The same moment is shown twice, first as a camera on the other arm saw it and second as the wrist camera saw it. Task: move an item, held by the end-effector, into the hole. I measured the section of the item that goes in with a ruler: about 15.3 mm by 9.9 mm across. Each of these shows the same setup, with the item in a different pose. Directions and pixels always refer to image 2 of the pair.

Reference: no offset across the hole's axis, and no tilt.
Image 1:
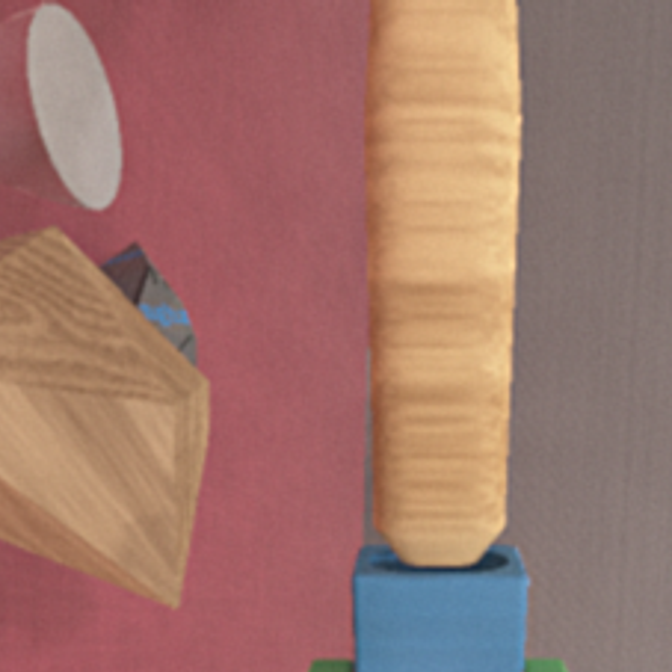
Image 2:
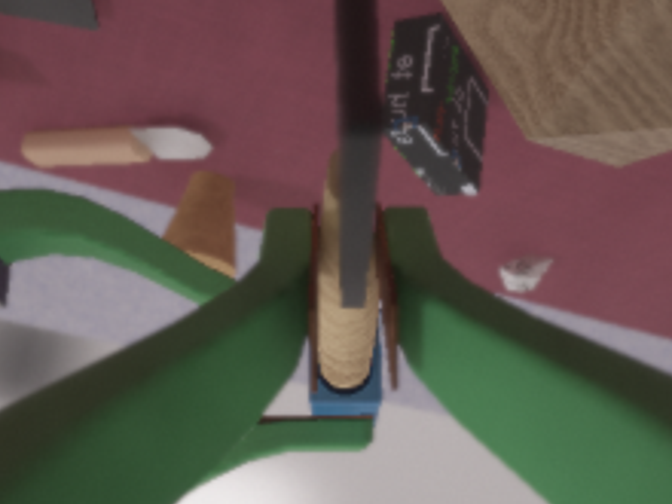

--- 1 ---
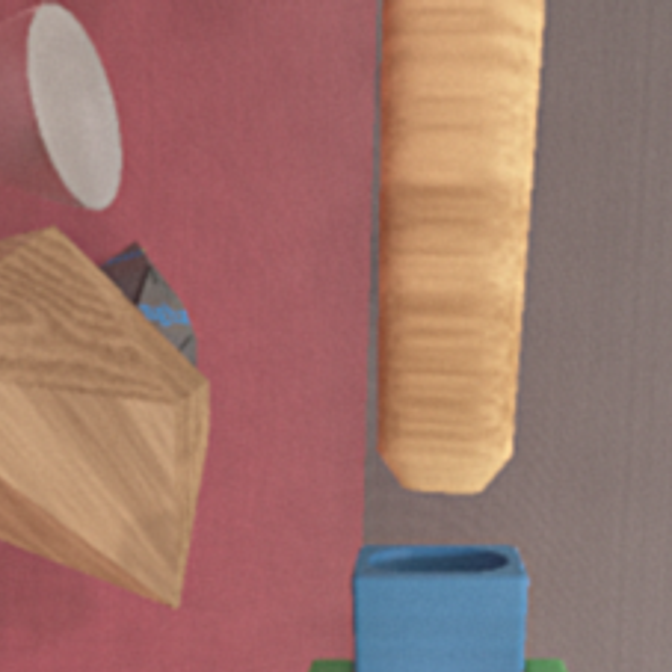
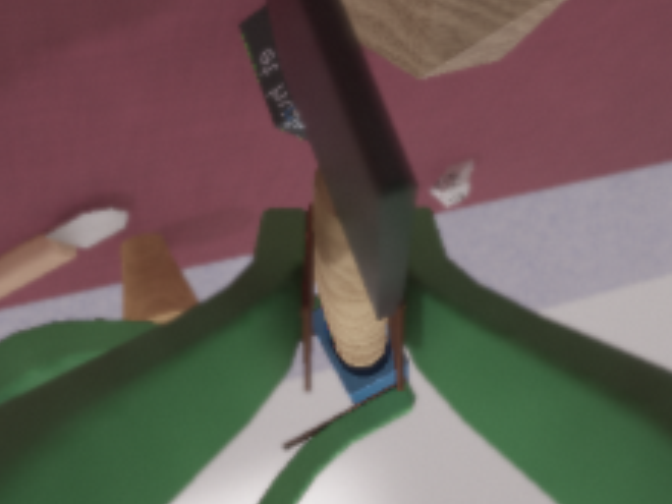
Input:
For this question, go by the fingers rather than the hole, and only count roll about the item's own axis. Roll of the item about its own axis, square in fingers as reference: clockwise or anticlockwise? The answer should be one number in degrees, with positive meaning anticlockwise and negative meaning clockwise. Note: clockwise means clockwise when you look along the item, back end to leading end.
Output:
19
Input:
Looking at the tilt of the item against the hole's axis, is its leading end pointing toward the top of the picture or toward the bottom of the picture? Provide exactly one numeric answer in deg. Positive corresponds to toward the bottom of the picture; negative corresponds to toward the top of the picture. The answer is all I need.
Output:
-1
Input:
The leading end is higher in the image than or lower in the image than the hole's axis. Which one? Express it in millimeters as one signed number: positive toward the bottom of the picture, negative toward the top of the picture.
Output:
0
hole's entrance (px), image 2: (357, 338)
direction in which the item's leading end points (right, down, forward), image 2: [0.04, 0.27, 0.96]

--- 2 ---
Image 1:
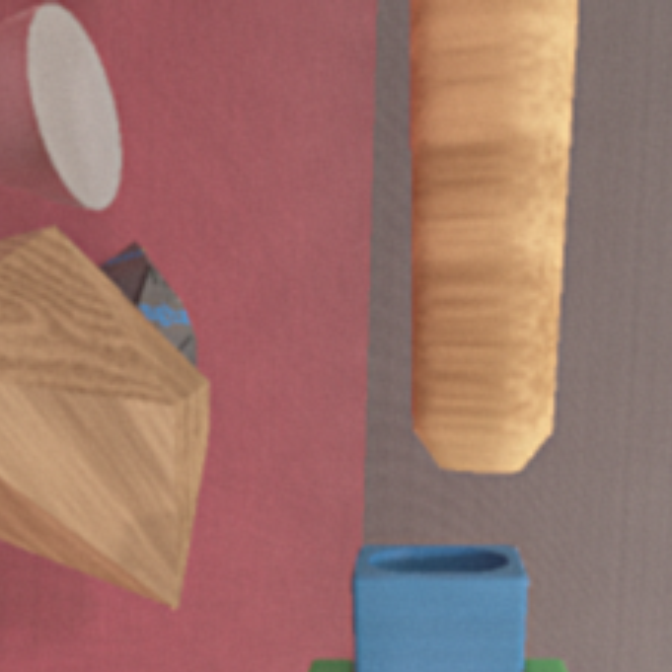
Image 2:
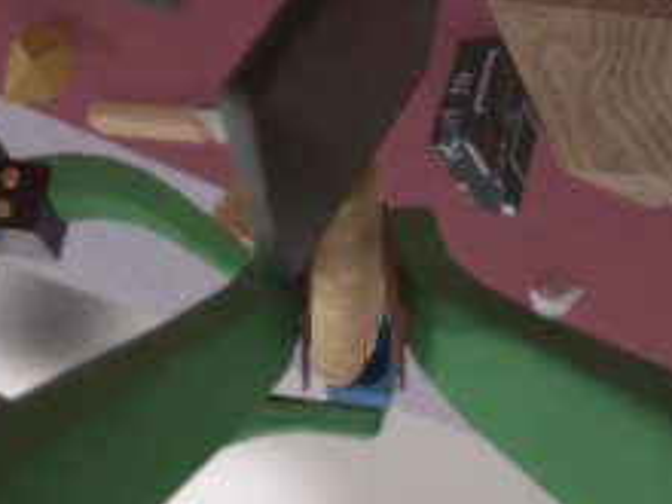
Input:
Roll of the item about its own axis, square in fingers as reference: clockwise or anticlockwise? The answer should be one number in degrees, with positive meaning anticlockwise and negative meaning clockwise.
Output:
-32
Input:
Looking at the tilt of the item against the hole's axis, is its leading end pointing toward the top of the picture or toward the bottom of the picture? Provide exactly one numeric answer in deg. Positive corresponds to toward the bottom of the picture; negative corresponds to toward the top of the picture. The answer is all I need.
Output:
0
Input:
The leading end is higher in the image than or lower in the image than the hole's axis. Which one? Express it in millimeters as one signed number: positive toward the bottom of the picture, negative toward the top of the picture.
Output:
4
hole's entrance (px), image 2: (364, 346)
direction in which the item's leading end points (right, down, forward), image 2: [0.00, 0.33, 0.94]

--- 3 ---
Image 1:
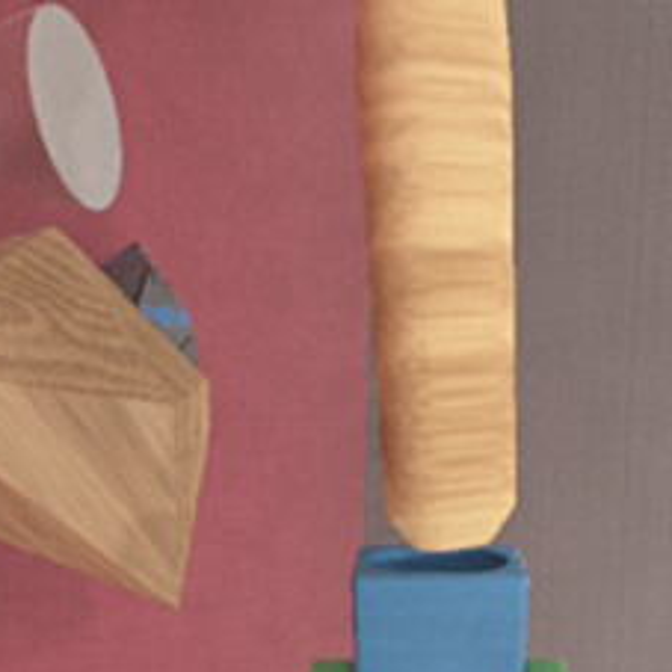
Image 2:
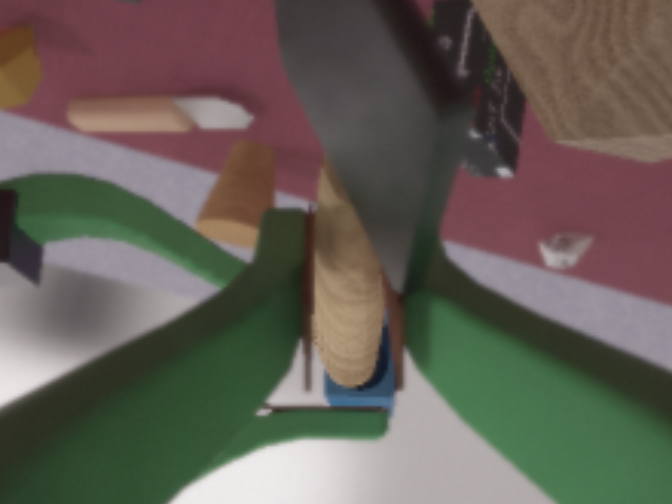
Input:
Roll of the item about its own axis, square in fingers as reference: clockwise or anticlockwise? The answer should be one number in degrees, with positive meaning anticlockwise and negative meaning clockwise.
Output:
24
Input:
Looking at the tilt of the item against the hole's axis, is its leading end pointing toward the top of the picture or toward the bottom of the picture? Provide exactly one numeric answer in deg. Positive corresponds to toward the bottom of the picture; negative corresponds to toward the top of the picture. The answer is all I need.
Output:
3
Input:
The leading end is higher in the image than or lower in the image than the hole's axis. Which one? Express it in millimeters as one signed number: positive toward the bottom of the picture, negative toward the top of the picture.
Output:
1
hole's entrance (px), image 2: (360, 348)
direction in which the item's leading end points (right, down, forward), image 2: [0.00, 0.33, 0.94]
